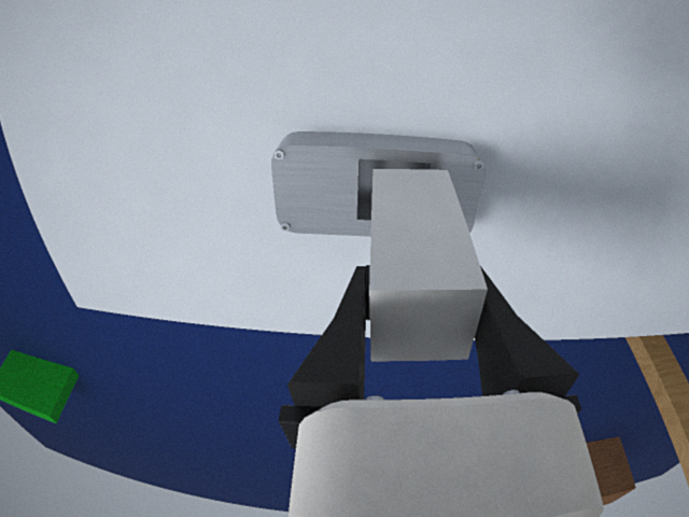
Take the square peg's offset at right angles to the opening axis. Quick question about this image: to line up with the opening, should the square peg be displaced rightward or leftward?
It should be displaced leftward.

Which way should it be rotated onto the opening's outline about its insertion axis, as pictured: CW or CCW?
CW
